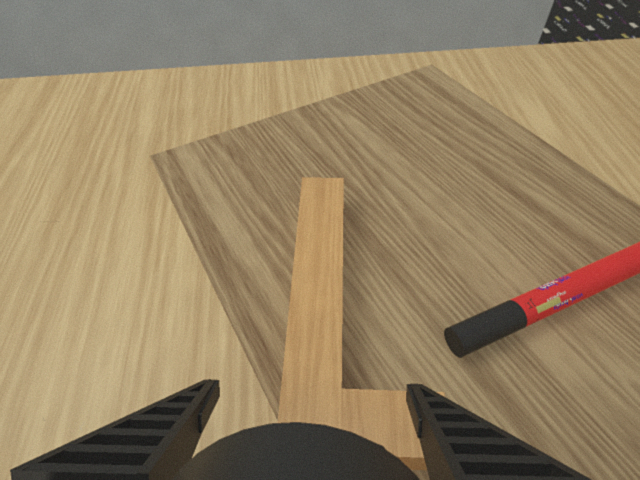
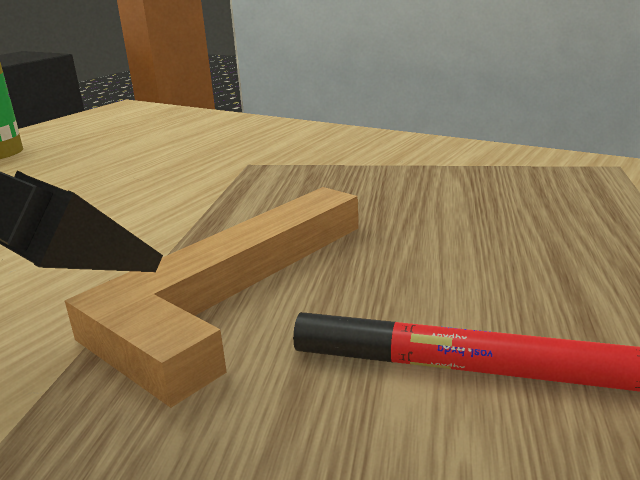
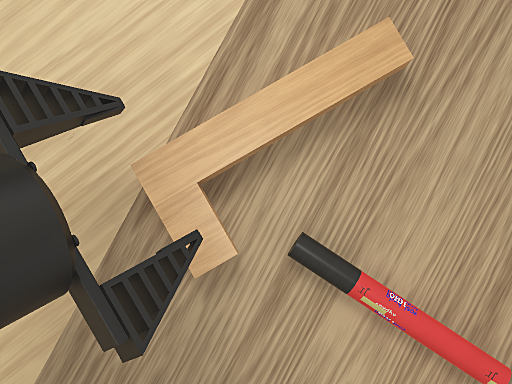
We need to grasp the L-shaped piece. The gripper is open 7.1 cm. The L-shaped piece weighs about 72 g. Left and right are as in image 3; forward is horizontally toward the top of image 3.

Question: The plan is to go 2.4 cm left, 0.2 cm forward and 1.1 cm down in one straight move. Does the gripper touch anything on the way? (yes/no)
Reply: no
